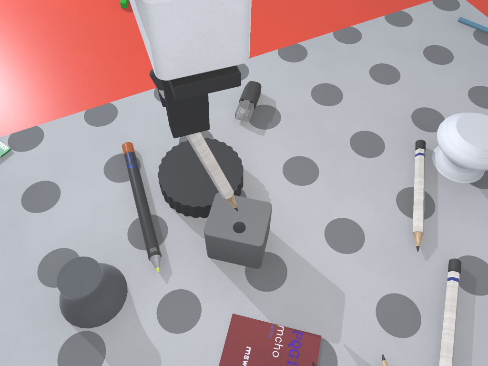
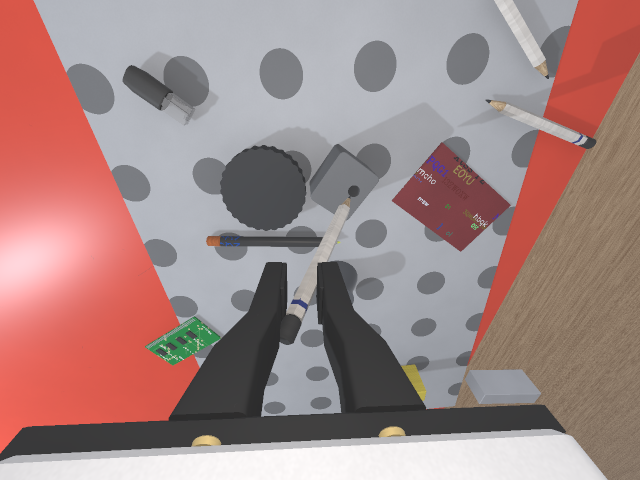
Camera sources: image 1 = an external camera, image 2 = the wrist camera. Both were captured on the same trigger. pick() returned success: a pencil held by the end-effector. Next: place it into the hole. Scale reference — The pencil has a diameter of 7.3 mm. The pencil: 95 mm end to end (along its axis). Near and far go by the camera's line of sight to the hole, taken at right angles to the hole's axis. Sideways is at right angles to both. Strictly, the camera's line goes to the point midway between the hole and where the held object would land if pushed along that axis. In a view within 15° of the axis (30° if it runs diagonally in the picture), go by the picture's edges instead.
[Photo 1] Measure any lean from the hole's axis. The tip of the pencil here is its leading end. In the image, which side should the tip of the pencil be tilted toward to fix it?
Left
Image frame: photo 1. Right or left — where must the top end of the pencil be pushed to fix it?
It must be pushed to the right.
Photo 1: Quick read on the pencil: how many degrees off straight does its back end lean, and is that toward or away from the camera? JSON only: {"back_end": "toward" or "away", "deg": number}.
{"back_end": "away", "deg": 17}
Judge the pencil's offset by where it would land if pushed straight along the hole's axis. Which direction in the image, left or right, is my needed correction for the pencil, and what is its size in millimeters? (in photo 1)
Right, 1.0 mm
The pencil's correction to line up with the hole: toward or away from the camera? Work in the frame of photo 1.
Toward
